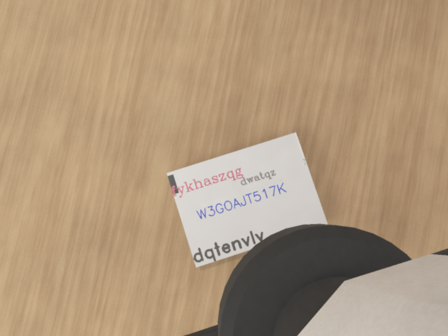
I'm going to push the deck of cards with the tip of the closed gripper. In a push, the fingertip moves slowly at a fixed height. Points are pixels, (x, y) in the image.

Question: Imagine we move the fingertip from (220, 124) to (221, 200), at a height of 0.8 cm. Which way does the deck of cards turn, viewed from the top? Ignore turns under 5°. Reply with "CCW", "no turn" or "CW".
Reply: CCW
